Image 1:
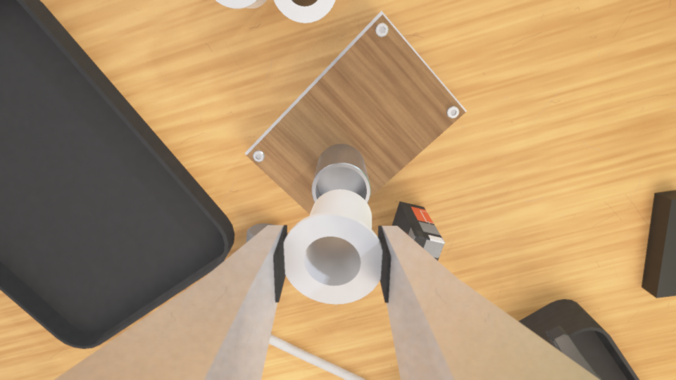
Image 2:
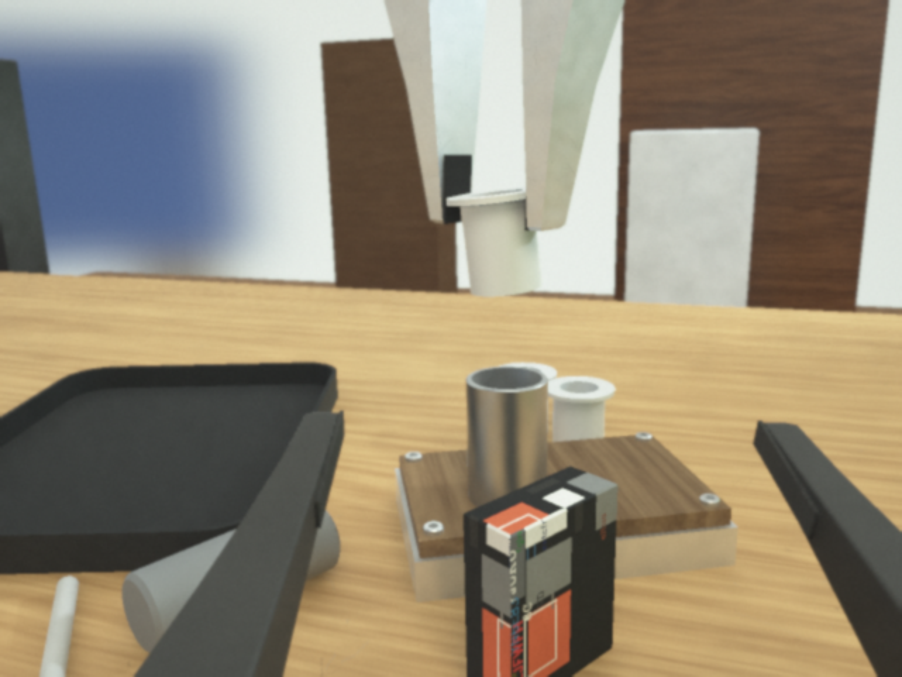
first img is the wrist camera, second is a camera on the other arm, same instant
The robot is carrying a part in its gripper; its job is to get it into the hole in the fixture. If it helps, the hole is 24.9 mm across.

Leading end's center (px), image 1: (341, 217)
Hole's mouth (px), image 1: (341, 191)
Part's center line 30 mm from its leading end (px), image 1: (332, 257)
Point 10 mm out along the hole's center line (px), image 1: (341, 198)
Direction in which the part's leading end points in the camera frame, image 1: [0.10, -0.36, 0.93]
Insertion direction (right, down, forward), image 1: [0.01, -0.32, 0.95]
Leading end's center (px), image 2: (506, 288)
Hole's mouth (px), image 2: (506, 377)
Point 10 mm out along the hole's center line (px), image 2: (506, 350)
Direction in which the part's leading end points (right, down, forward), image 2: [0.12, 0.96, 0.24]
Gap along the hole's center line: 31.9 mm
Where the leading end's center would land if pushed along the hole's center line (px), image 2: (506, 377)
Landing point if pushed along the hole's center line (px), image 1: (341, 191)
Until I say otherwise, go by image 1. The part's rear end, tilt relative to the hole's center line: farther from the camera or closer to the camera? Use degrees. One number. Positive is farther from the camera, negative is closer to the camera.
2
